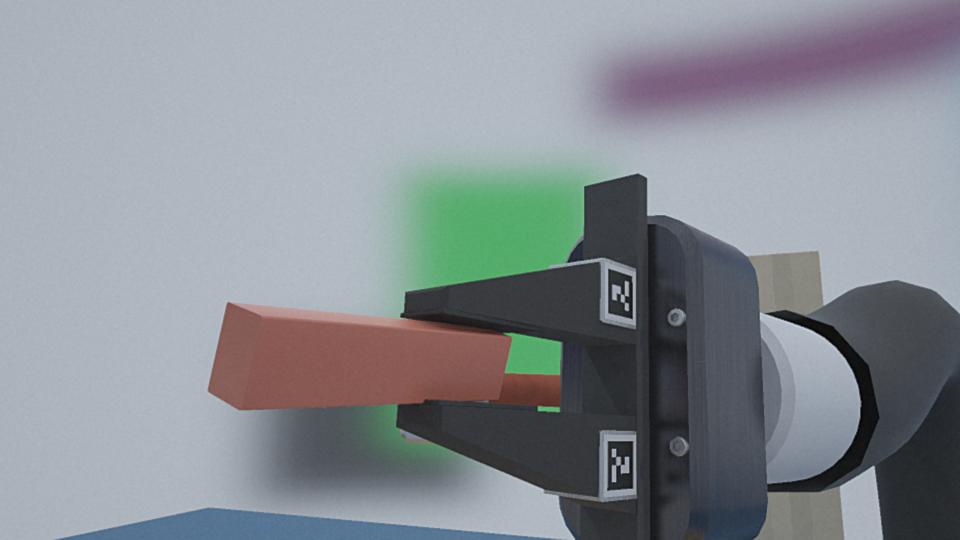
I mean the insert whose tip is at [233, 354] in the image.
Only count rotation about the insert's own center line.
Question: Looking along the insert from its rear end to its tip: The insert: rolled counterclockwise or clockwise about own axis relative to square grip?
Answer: Counterclockwise
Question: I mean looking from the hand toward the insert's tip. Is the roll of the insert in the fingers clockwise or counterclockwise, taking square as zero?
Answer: Counterclockwise
